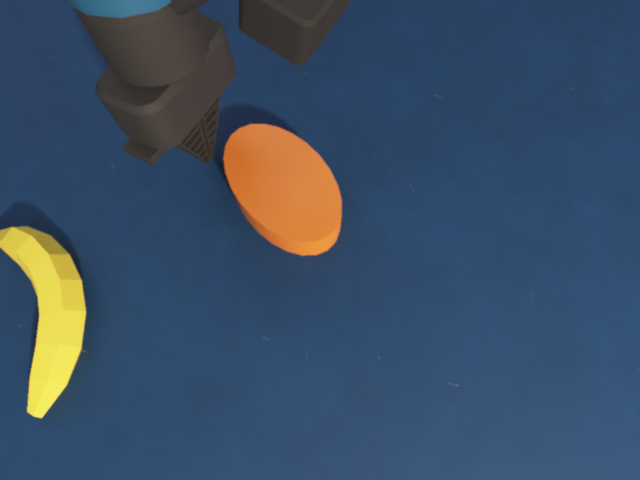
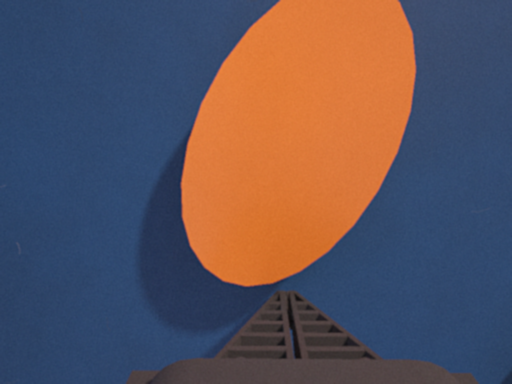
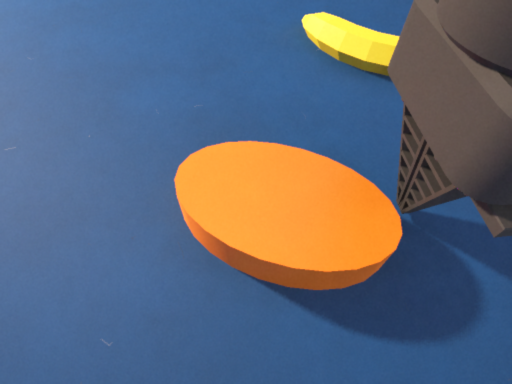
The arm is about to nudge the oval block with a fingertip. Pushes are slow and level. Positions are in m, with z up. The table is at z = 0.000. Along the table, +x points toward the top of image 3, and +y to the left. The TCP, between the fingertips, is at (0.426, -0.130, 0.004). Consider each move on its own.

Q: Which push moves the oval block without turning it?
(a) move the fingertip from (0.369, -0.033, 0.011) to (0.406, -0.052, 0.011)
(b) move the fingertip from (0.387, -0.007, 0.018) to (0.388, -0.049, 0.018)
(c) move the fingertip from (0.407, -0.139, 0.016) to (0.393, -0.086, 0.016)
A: (a)

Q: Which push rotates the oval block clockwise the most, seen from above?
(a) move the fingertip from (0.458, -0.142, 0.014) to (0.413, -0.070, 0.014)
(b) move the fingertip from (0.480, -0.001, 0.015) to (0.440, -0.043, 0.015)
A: (a)

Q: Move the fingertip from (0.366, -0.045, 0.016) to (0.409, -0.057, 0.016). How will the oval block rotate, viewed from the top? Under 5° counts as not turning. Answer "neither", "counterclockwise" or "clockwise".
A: neither

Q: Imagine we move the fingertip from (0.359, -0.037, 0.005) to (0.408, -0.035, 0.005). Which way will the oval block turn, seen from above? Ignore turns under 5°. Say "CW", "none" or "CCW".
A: CW

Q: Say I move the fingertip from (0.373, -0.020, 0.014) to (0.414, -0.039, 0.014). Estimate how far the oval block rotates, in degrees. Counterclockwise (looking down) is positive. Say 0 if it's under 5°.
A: -20

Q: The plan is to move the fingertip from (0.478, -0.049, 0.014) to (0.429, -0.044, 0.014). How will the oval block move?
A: It slides, and turns counterclockwise by about 20° (seen from above).
